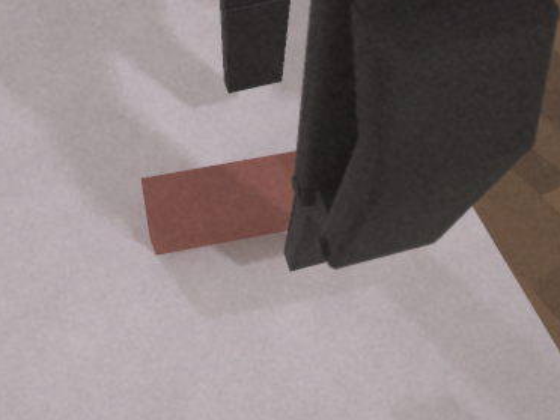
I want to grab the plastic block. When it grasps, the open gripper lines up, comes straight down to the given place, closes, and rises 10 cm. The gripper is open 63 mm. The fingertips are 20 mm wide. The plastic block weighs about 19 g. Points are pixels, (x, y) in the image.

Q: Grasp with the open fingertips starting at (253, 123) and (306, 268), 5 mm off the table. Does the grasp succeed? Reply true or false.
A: true
